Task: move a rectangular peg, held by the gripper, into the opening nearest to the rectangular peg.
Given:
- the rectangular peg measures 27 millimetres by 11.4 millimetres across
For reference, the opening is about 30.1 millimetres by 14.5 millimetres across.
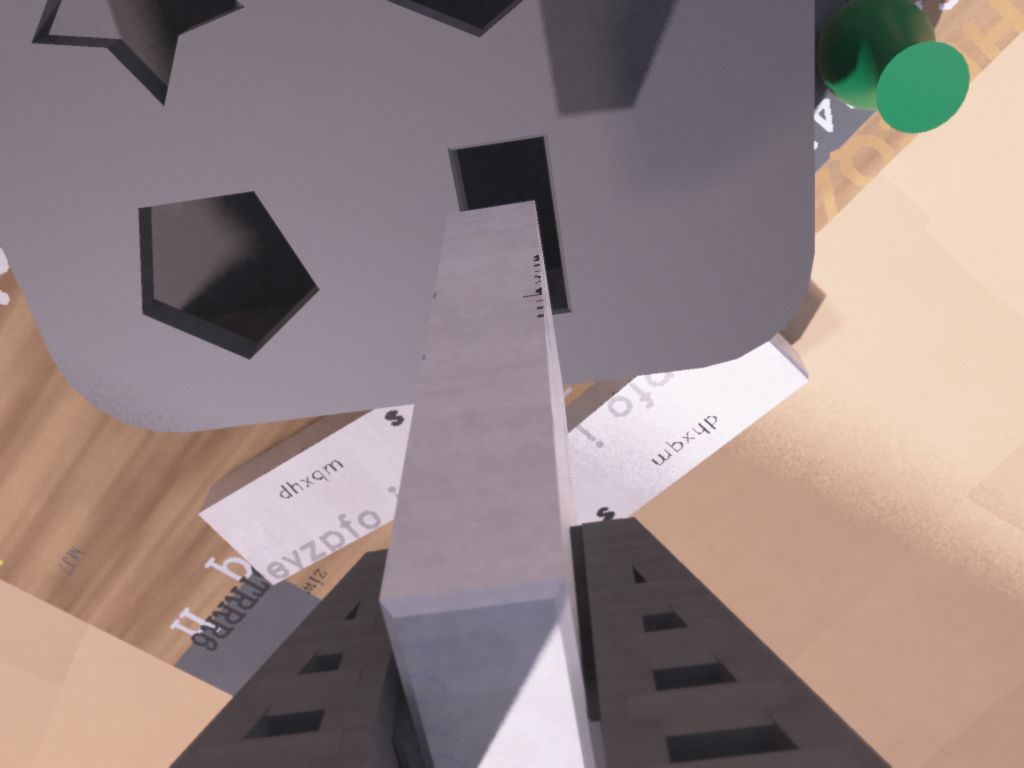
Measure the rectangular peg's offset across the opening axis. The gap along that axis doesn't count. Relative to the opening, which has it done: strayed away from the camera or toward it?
toward
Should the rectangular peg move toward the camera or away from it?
away
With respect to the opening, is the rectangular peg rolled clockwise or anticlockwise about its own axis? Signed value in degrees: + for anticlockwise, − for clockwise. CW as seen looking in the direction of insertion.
0.0
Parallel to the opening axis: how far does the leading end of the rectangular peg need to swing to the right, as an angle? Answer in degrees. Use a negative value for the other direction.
1.1
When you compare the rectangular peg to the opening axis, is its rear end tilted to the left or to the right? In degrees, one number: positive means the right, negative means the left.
1.1
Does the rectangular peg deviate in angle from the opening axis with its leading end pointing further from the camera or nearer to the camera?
Further
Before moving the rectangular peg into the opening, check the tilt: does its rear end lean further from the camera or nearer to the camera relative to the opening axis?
Nearer
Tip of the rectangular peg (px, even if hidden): (507, 299)
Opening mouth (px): (512, 233)
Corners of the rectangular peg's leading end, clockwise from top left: (455, 216), (529, 205), (555, 376), (487, 386)
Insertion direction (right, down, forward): [0.02, -0.51, 0.86]
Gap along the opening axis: 0.0287 m
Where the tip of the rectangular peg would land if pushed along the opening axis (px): (511, 221)
